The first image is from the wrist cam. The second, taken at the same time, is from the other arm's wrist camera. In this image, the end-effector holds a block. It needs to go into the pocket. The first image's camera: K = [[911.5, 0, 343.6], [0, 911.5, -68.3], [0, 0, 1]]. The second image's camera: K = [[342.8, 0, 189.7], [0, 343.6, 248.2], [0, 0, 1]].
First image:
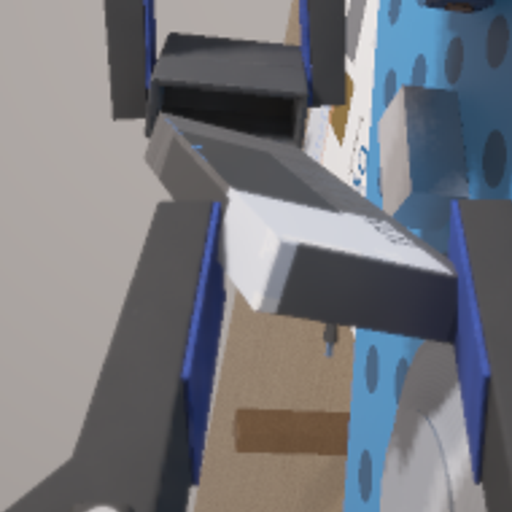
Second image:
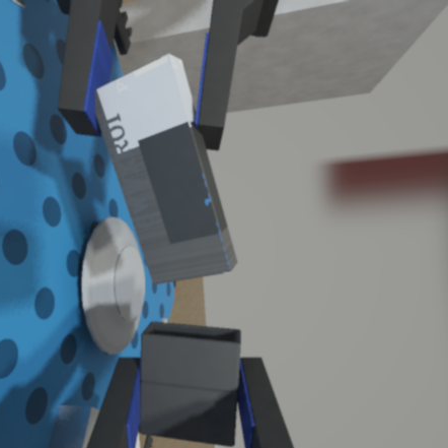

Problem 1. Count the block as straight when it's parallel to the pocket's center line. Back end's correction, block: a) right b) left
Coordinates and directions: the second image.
a
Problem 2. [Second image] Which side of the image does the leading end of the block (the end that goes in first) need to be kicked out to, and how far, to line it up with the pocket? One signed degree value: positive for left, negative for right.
19°
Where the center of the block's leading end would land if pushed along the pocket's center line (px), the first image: (227, 115)
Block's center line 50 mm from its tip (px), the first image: (305, 231)
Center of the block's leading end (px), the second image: (194, 274)
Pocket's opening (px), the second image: (192, 331)
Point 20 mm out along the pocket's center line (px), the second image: (194, 283)
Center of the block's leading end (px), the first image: (223, 152)
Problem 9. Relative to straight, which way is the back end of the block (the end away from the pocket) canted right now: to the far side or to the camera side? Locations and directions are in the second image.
Camera side
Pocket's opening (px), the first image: (227, 115)
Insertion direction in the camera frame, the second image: [-0.04, 0.99, 0.13]
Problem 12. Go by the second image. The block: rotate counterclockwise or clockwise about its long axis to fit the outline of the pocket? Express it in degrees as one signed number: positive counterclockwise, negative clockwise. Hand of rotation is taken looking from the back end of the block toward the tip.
14
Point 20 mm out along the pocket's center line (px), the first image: (223, 146)
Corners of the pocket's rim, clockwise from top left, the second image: (154, 323), (235, 330), (234, 340), (147, 332)
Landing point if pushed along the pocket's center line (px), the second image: (192, 331)
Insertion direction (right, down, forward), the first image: [-0.09, -0.15, 0.98]
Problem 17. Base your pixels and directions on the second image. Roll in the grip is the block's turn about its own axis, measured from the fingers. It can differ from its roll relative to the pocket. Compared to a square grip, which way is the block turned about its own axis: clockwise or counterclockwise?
Clockwise
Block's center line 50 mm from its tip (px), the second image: (156, 149)
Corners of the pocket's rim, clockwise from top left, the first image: (159, 86), (299, 100), (293, 143), (154, 130)
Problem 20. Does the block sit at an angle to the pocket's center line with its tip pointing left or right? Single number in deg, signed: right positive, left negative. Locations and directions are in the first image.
-18
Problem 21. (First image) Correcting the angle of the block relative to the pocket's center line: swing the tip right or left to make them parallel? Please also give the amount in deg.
Right, 18°
